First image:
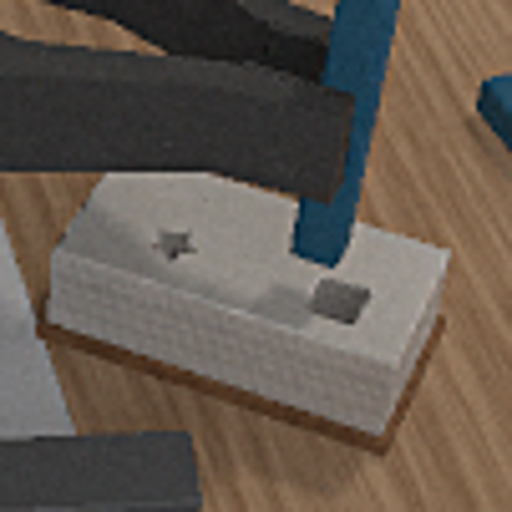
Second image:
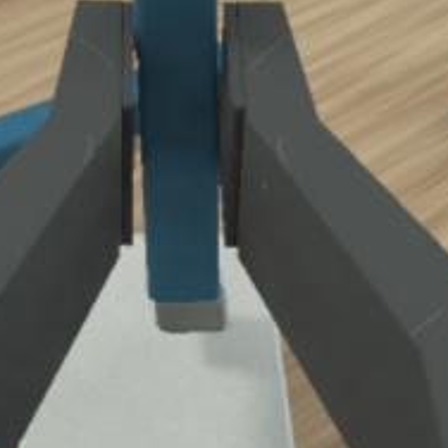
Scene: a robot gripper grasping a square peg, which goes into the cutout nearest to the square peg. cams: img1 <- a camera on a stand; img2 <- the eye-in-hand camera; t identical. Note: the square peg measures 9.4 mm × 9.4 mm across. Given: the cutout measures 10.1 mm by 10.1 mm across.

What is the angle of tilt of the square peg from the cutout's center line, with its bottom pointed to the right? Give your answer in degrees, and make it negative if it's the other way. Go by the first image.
-1
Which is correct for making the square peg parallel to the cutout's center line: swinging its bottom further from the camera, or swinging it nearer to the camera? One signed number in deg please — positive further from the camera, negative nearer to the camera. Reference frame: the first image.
1
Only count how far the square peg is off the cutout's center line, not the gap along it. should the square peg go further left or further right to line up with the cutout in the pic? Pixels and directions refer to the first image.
further right
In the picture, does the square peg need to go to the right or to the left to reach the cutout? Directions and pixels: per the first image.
It needs to go to the right.
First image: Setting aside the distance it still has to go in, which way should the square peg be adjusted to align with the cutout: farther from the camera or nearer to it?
Nearer
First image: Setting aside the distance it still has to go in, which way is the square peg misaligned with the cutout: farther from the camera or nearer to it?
Farther
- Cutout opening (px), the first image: x=337, y=299
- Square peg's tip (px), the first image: x=319, y=246
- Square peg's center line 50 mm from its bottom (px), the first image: x=363, y=30
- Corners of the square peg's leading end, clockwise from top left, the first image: x=305, y=223, x=352, y=240, x=334, y=270, x=287, y=253
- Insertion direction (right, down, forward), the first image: [-0.06, 0.71, 0.70]
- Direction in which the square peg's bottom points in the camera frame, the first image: [-0.09, 0.72, 0.69]
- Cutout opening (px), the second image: x=191, y=304
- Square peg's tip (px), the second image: x=183, y=277
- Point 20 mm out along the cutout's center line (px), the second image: x=193, y=192
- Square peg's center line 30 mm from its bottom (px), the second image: x=177, y=89
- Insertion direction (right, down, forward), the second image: [0.02, 0.83, 0.56]
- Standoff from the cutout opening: 0.0100 m
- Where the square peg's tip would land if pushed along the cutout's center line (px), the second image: x=182, y=332
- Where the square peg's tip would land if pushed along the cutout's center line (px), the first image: x=313, y=285
